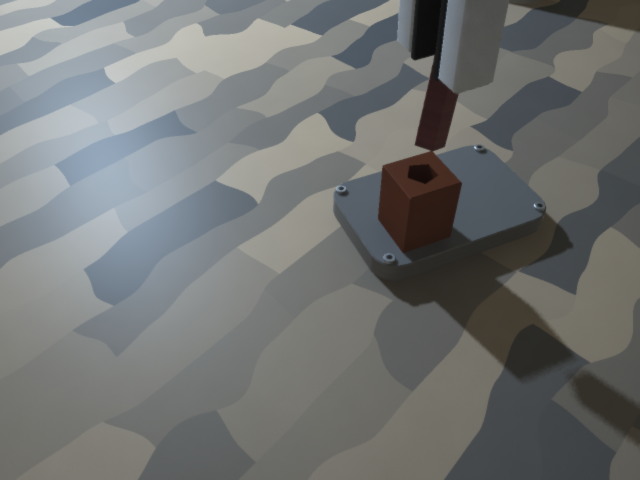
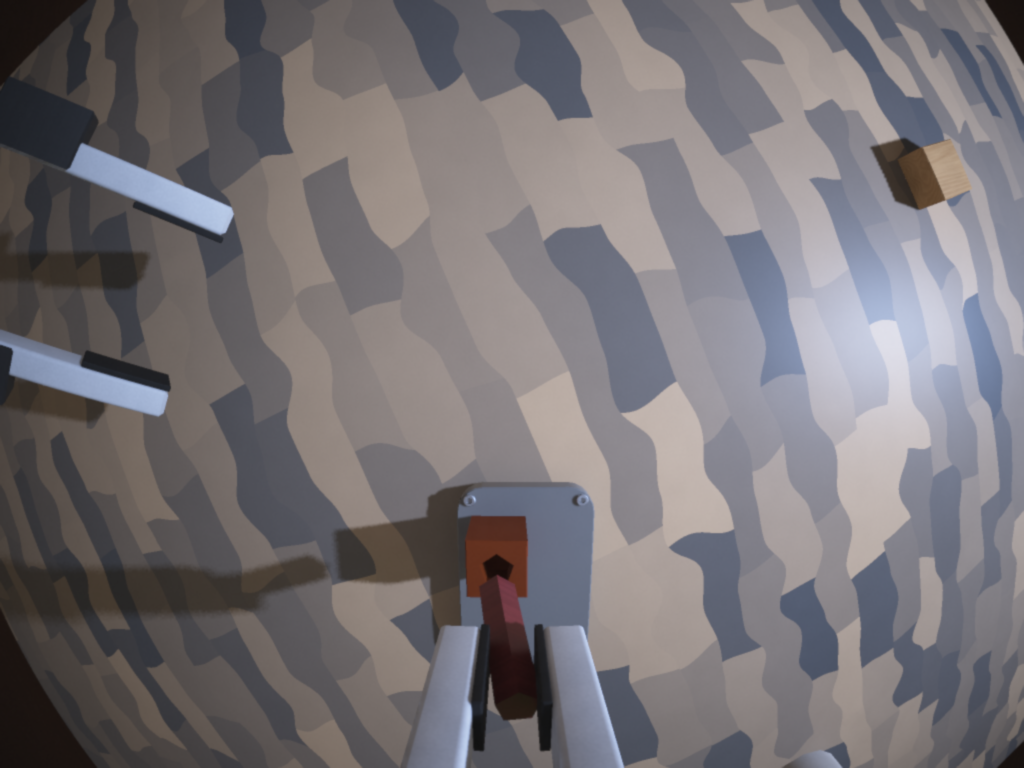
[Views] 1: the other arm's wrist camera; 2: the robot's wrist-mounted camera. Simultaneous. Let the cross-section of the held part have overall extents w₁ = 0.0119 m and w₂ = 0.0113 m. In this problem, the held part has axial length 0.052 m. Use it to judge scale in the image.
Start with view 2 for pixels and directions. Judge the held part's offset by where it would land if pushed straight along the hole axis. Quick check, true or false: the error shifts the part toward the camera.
False
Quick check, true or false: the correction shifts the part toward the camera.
True
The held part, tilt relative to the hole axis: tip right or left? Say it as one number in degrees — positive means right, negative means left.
-8
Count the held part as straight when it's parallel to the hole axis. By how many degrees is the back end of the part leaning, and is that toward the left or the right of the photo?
8°, toward the right.
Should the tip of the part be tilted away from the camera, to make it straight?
Yes
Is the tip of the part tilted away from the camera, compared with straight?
No
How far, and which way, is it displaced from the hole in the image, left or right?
1 mm right
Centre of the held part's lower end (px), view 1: [428, 143]
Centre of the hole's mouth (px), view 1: [421, 173]
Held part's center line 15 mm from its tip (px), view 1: [437, 106]
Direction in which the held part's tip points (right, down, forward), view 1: [-0.11, 0.81, 0.57]
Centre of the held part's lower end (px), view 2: [496, 589]
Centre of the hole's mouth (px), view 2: [496, 570]
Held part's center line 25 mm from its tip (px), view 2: [505, 638]
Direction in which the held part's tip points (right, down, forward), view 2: [-0.13, -0.22, 0.97]
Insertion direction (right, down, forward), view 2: [0.00, -0.03, 1.00]
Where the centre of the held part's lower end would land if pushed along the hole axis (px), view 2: [498, 573]
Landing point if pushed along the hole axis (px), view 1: [424, 171]
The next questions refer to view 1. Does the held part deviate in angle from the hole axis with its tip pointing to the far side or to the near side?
Near side
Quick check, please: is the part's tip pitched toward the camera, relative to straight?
Yes
